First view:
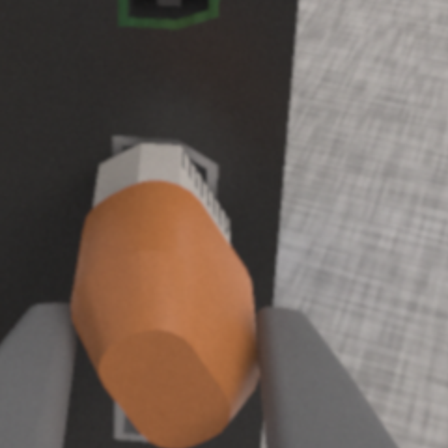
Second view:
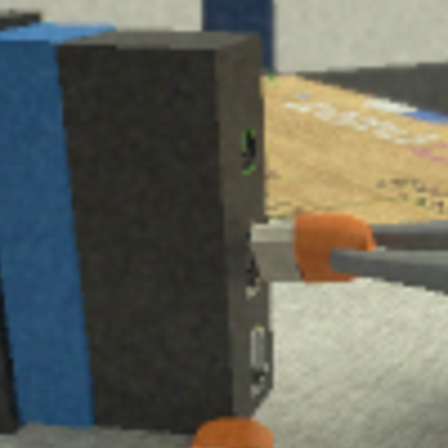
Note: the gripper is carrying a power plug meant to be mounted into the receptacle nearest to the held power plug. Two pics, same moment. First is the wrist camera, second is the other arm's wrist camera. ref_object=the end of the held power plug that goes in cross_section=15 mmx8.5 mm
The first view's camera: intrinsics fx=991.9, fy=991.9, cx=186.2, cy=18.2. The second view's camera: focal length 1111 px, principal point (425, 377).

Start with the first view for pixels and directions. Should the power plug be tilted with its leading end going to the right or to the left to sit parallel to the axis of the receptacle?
right
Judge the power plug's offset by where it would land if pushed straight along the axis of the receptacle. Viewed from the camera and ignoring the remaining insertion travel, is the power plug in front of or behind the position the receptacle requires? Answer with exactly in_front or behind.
in_front
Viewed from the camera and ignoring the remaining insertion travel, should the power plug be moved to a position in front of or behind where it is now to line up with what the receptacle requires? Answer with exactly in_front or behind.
behind
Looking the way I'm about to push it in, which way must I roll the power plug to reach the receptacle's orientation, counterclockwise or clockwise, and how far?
Clockwise, 31°.
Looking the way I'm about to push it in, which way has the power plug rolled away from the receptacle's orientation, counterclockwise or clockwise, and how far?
Counterclockwise, 31°.
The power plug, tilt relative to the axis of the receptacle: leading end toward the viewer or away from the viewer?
away
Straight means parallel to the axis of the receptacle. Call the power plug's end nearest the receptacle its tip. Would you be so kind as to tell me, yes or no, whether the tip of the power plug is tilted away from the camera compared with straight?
Yes
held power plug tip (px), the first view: (170, 198)
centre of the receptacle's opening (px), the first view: (164, 207)
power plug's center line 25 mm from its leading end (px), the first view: (166, 358)
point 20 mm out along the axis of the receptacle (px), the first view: (144, 339)
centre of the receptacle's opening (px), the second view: (254, 257)
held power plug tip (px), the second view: (257, 250)
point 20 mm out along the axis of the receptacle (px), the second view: (331, 262)
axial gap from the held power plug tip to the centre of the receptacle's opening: 0.8 mm
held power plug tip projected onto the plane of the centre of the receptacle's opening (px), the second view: (254, 250)
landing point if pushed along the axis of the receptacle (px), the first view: (170, 194)
